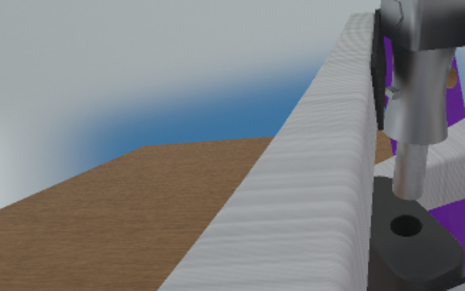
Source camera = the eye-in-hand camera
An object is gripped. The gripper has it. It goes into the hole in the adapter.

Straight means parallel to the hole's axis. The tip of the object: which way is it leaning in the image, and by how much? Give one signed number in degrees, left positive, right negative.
6°

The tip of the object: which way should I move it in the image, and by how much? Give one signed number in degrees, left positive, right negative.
-6°

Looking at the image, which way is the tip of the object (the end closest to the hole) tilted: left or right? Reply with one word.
left

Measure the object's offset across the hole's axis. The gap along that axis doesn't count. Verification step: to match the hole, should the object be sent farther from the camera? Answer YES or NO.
YES

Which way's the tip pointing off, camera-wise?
Toward the camera.

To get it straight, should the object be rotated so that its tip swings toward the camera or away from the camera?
Away from the camera

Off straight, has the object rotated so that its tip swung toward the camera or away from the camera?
Toward the camera
